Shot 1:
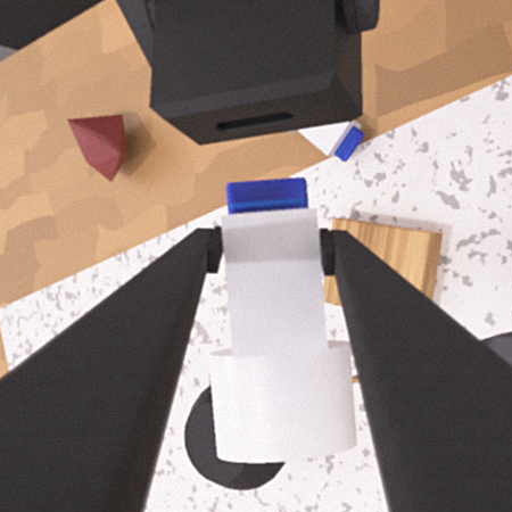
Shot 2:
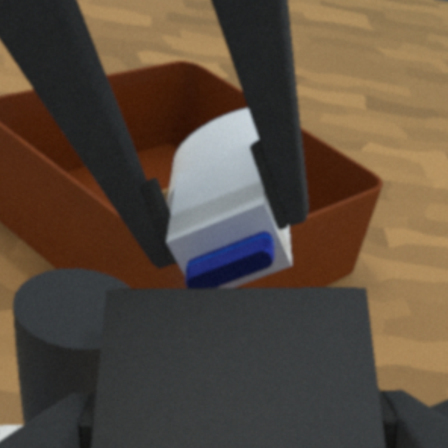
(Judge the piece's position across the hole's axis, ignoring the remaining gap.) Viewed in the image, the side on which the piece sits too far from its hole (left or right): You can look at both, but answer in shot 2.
Left
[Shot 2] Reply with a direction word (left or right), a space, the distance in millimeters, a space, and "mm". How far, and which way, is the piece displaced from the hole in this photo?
left 2.7 mm
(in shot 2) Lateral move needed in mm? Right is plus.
2.7 mm
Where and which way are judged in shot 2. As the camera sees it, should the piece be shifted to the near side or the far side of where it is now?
the near side
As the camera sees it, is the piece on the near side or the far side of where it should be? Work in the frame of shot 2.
the far side
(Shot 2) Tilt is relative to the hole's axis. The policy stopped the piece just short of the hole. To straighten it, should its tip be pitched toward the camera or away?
Its tip should be pitched away from the camera.
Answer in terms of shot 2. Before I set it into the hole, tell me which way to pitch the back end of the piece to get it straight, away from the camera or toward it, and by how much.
Toward the camera by 16.5°
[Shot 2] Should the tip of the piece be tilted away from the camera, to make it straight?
Yes
